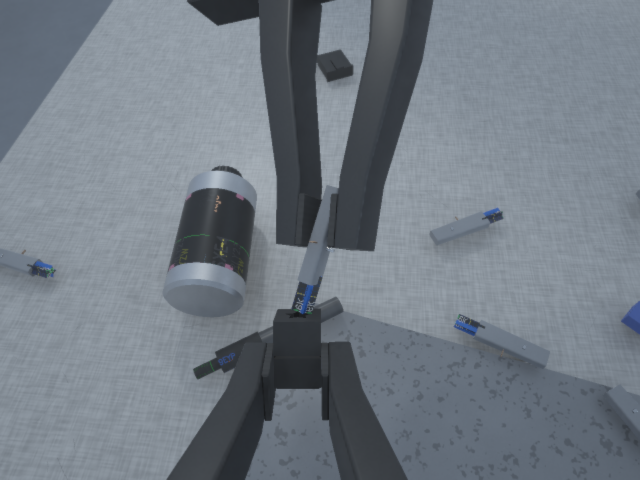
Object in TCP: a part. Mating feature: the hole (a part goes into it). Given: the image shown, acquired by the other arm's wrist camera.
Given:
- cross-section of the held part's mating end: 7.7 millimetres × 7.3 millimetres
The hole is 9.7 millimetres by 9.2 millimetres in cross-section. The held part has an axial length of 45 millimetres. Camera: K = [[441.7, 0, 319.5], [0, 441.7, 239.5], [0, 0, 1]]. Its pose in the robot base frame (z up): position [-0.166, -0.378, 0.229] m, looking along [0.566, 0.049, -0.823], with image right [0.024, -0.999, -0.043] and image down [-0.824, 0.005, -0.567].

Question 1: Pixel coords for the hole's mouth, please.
[298, 314]
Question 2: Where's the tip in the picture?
[300, 310]
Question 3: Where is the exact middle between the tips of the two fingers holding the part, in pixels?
[325, 247]
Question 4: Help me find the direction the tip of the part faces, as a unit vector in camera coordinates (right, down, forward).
[-0.28, 0.95, 0.10]
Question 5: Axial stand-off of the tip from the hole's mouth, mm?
1.3 mm
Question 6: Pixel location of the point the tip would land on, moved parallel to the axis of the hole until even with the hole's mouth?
[300, 314]
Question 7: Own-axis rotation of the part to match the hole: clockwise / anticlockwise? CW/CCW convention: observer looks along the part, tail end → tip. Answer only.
anticlockwise
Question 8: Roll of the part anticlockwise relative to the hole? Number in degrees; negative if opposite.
-23
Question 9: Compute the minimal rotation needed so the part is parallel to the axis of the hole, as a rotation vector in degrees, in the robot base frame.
[-11, -1, 13]
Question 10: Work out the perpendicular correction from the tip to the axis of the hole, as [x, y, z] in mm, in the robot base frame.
[-0.7, 0.9, 0.9]
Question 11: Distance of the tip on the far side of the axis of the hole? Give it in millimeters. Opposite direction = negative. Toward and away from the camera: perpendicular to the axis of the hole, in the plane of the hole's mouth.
1.0
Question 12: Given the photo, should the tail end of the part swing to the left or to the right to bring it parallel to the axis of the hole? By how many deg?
left, 17°
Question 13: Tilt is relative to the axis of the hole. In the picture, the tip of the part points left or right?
left
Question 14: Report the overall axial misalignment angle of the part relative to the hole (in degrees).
17°
